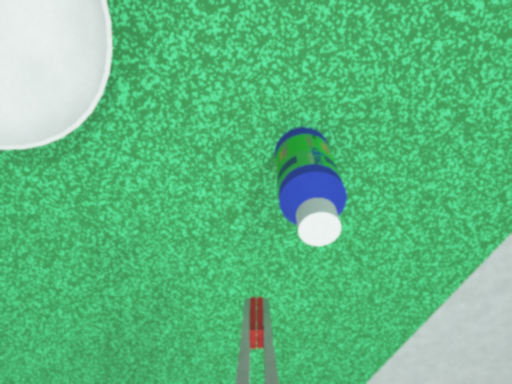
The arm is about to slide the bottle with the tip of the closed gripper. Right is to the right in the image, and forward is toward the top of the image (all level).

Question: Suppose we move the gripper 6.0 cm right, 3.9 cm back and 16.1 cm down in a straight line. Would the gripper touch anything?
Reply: Yes.
